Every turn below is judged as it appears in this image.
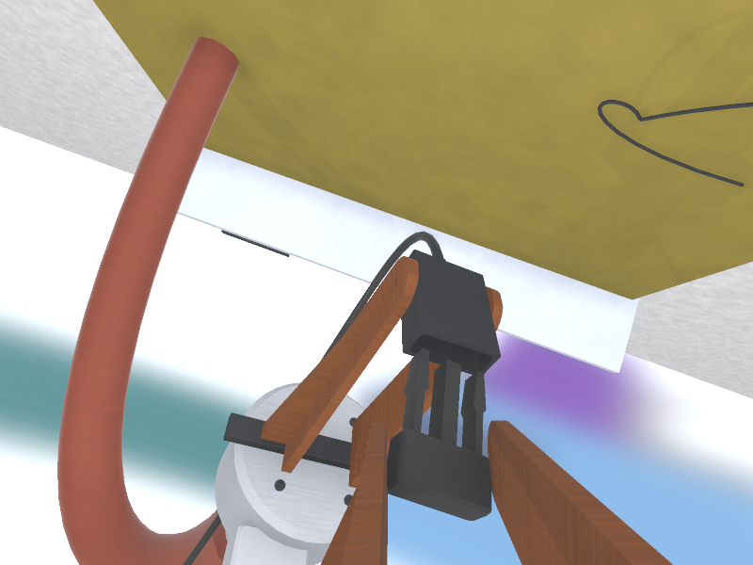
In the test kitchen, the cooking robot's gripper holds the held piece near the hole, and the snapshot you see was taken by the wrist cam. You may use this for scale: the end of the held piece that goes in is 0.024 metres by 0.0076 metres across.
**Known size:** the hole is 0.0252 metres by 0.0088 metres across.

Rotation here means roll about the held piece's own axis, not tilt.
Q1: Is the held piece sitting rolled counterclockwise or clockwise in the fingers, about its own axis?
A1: Clockwise
